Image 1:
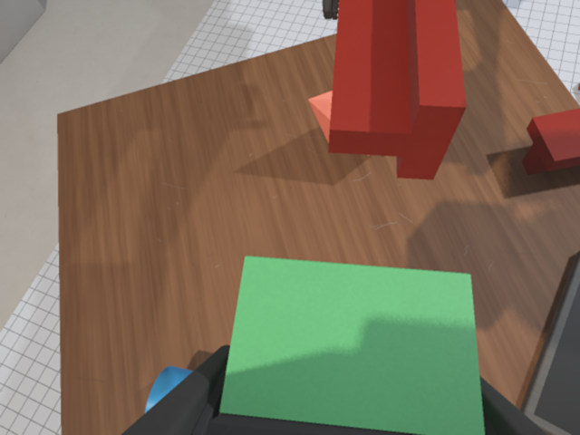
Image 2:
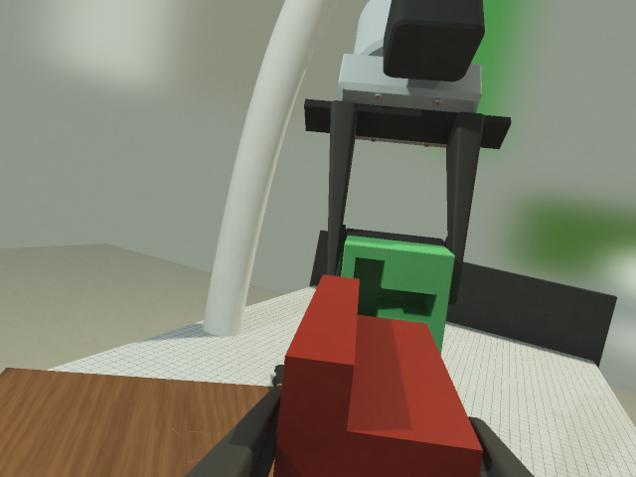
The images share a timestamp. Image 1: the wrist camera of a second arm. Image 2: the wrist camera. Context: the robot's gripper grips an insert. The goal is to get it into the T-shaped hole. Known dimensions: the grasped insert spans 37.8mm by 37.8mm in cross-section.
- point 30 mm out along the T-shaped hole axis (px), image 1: (351, 203)
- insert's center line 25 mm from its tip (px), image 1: (387, 86)
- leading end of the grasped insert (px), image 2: (370, 333)
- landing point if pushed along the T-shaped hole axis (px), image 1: (387, 300)
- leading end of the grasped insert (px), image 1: (387, 144)
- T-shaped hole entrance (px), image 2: (392, 303)
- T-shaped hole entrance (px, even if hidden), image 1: (347, 298)
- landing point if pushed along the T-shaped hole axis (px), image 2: (369, 297)
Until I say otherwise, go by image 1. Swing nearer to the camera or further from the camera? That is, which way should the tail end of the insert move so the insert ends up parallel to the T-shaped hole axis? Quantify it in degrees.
1 degree further
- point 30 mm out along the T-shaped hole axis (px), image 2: (396, 322)
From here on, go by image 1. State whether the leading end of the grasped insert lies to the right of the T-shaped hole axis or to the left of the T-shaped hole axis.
right
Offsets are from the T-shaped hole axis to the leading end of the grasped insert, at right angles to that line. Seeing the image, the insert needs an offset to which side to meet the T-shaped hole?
The left
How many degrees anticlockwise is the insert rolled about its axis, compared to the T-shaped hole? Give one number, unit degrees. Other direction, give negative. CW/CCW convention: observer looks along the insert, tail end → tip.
0
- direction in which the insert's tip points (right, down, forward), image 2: [0.09, -0.12, 0.99]
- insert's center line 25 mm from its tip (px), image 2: (371, 358)
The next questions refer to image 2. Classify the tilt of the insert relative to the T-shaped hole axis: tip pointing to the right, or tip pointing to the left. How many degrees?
0 degrees
